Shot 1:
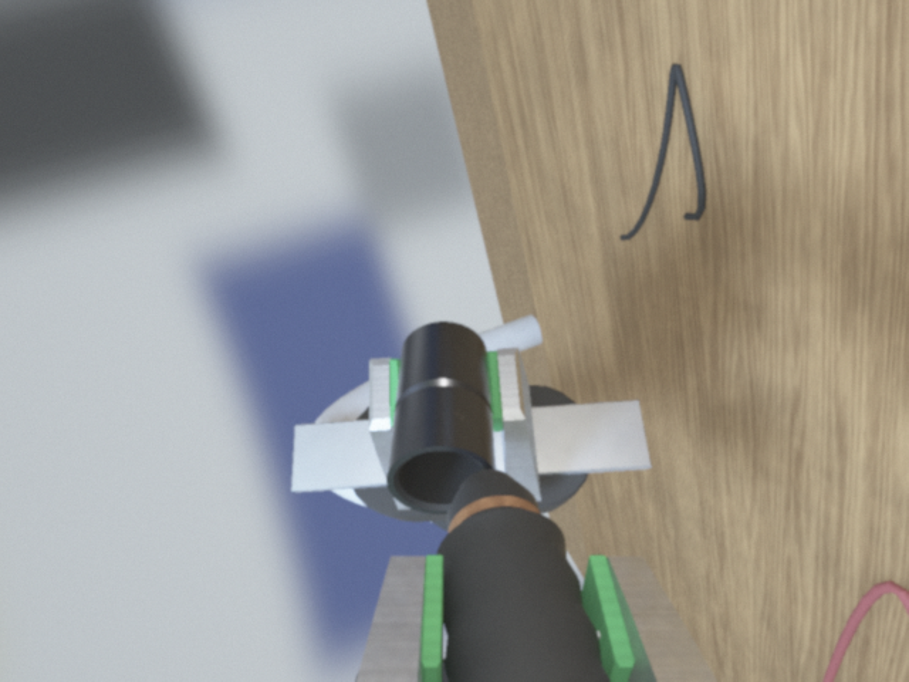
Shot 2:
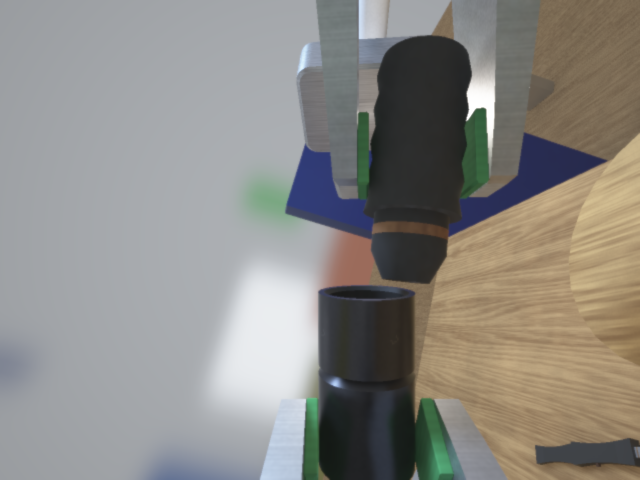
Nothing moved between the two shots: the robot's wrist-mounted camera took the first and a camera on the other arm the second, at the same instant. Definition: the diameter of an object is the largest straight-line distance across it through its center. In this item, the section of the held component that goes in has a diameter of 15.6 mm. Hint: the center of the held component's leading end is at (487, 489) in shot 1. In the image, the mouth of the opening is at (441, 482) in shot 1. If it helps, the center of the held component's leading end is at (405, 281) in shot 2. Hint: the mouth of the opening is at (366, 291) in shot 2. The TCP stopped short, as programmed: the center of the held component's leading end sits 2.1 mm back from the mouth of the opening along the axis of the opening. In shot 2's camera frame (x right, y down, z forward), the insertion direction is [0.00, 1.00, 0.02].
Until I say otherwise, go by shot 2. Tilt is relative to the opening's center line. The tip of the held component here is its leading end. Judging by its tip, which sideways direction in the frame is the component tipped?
Left

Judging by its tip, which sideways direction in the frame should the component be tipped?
Right

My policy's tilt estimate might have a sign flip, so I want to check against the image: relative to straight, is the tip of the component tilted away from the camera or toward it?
The tip is tilted toward the camera.
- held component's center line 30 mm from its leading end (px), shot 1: (523, 659)
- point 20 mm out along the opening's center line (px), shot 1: (439, 591)
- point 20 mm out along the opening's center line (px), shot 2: (366, 195)
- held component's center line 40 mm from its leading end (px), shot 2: (421, 101)
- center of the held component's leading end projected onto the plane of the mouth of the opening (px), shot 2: (405, 291)
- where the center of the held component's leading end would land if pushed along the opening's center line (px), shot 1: (486, 479)

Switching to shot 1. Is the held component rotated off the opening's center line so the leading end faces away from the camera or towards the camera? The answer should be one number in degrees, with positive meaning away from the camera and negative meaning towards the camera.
9

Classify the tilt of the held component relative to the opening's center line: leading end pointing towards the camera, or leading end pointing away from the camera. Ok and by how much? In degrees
away, 9°
